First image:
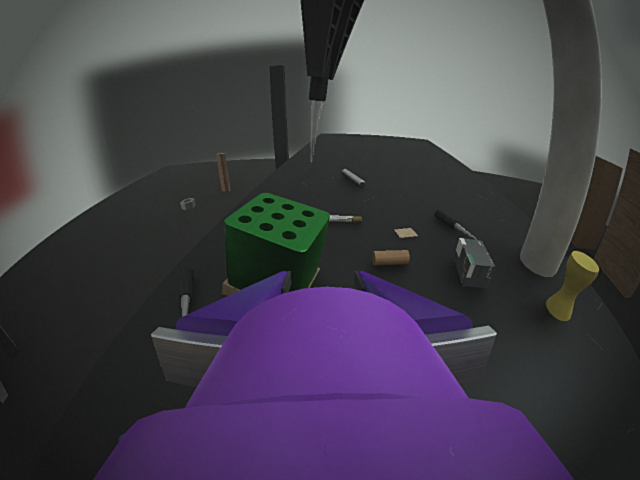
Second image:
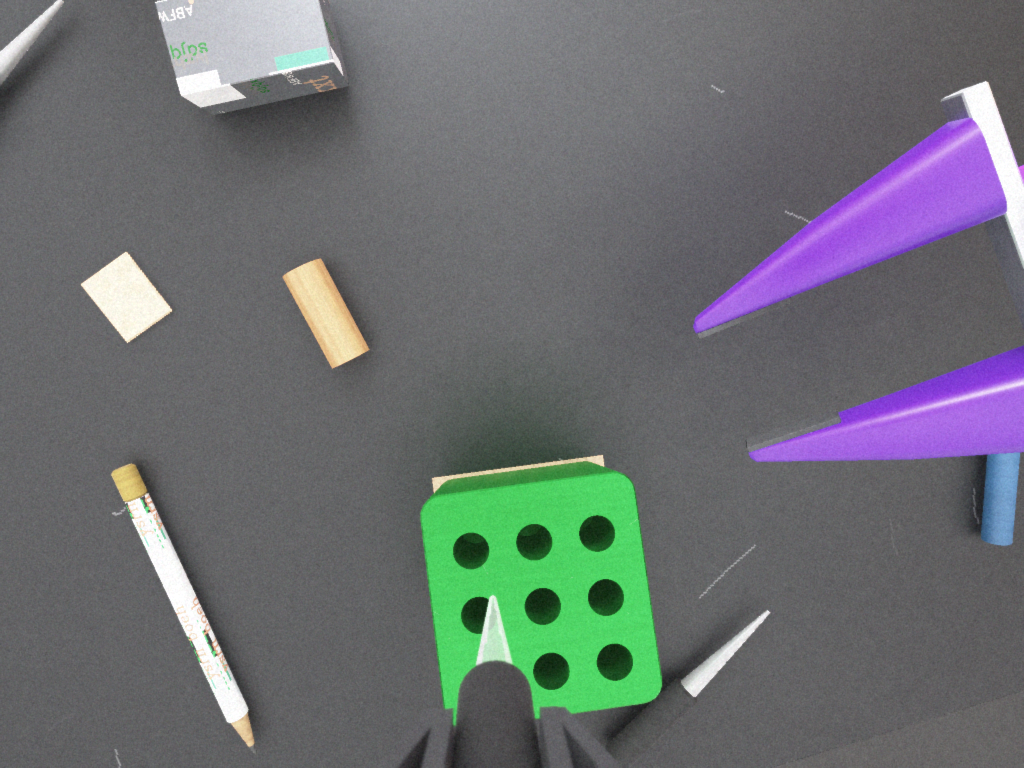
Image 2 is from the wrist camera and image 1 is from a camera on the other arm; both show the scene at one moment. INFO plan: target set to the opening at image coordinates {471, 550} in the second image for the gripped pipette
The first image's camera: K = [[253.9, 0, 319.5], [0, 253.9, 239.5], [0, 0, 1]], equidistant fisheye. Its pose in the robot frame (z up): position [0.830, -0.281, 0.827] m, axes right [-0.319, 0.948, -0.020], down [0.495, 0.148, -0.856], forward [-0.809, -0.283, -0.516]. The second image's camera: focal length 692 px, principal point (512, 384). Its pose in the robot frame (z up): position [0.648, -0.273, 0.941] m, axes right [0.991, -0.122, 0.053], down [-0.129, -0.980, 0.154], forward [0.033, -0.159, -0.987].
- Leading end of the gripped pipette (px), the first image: (310, 162)
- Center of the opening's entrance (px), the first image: (308, 213)
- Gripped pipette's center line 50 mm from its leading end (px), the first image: (317, 100)
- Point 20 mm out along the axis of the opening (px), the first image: (311, 194)
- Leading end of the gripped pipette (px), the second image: (492, 599)
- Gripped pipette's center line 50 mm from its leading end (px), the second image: (494, 693)
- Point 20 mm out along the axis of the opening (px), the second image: (468, 563)
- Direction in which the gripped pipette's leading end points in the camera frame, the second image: [-0.03, -0.03, 1.00]
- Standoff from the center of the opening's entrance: 50.4 mm
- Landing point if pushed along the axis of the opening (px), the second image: (493, 560)
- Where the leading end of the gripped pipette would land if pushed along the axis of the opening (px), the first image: (301, 215)
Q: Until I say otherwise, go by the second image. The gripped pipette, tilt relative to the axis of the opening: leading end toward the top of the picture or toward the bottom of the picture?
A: Up
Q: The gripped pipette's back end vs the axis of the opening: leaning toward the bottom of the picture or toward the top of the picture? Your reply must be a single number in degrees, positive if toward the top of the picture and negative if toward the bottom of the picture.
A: -5
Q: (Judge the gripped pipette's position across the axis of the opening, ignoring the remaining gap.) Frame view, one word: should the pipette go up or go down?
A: up
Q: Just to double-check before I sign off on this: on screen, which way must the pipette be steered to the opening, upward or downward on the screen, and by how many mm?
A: Upward, 3.0 mm
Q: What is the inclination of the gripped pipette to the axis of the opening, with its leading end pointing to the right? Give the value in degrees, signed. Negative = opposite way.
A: -1
